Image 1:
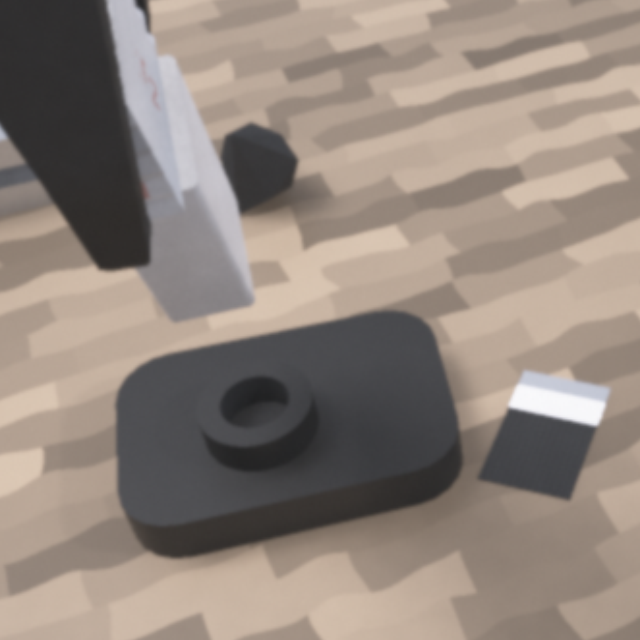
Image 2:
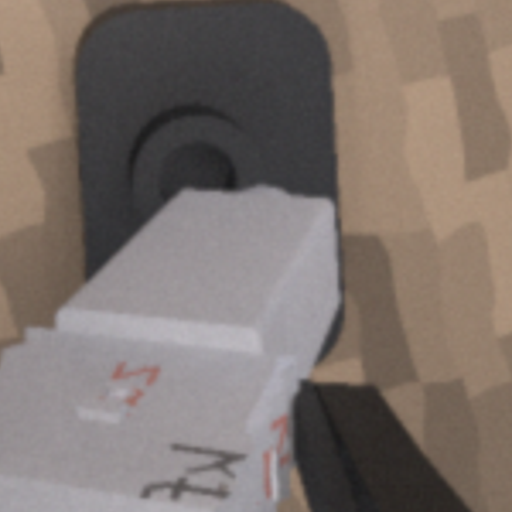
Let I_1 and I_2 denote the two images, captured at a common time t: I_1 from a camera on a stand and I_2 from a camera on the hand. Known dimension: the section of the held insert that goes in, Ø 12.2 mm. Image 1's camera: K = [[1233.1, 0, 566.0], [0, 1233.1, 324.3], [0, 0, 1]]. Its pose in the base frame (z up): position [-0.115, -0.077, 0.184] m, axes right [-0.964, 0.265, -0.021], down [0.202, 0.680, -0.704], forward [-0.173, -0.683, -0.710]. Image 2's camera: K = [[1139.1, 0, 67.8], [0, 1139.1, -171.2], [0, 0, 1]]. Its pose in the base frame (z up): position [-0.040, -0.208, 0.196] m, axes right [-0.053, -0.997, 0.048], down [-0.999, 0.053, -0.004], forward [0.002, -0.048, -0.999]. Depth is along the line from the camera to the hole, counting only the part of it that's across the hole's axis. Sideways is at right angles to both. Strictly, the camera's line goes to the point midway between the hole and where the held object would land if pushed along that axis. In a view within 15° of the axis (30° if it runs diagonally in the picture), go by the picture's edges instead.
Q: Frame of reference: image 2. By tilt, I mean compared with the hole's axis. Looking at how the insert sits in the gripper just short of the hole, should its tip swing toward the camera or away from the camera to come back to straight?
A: Its tip should swing 14° toward the camera.
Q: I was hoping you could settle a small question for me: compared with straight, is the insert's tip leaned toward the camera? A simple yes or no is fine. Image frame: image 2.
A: No
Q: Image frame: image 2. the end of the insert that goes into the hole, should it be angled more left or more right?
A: left
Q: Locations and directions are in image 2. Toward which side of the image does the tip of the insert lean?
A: Right
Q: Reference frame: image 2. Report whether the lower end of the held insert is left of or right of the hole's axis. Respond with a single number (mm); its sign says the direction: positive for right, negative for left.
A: 5.1
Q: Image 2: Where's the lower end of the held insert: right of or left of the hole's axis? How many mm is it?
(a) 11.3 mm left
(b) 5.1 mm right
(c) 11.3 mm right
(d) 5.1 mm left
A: b
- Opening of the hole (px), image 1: (254, 401)
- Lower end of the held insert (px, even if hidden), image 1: (212, 274)
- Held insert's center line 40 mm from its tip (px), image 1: (150, 161)
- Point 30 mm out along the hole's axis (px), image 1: (217, 280)
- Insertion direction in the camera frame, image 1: [0.02, 0.70, 0.71]
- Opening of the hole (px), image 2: (198, 181)
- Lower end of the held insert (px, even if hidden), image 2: (268, 230)
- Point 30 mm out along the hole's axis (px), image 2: (235, 250)
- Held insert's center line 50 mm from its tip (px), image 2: (154, 396)
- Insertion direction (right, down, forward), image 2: [-0.05, 0.00, 1.00]
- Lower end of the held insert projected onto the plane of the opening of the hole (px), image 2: (229, 171)
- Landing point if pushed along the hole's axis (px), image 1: (245, 382)
